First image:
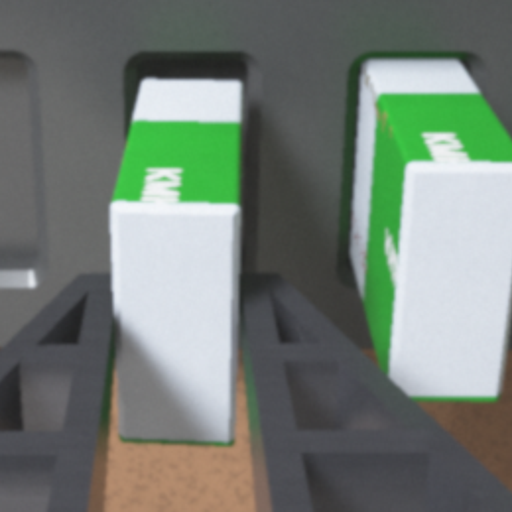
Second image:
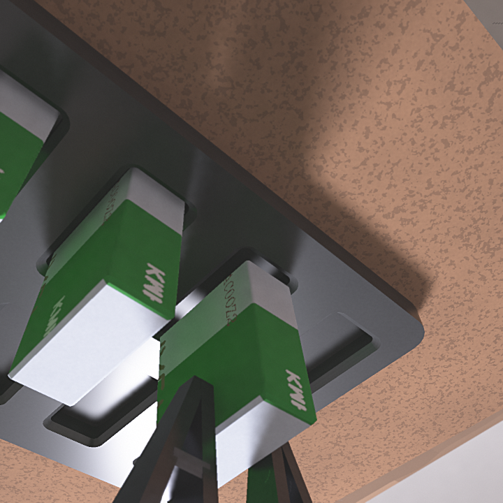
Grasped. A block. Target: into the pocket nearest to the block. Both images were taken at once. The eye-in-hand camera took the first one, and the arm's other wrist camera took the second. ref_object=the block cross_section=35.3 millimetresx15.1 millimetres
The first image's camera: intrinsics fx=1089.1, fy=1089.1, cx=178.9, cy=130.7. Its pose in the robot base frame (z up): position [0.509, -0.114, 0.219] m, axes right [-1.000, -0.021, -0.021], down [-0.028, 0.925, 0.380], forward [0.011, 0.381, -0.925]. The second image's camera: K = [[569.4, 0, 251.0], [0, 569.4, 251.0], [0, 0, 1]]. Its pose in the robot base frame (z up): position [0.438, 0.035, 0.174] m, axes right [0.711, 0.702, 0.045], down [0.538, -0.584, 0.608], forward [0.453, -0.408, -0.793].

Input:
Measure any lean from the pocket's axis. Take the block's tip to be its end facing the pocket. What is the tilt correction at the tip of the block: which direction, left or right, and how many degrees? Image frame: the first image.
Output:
Left, 2°
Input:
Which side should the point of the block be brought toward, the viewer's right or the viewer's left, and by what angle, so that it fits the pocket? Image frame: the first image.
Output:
The viewer's left, 2°
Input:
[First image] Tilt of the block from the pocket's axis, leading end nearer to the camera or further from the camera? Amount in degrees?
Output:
1 degree nearer
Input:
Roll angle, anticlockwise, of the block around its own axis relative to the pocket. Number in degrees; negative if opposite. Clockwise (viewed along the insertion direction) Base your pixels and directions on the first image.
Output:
0
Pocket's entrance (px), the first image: x=192, y=175
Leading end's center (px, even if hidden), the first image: x=192, y=183
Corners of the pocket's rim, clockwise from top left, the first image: x=135, y=63, x=249, y=63, x=244, y=278, x=140, y=277
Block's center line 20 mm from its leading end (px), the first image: x=185, y=246
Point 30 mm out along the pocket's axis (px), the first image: x=190, y=269
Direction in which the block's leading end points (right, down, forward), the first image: [0.06, -0.40, 0.91]
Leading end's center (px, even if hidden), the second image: x=222, y=311
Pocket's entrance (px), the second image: x=221, y=308
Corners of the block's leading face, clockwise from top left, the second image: x=163, y=335, x=247, y=260, x=285, y=286, x=201, y=356
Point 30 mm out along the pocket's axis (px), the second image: x=221, y=400
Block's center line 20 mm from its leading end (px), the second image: x=227, y=370
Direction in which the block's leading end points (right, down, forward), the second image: [-0.09, -0.61, 0.78]
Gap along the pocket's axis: 1.7 mm
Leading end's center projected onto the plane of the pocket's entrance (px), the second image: x=222, y=307
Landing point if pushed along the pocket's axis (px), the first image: x=192, y=178
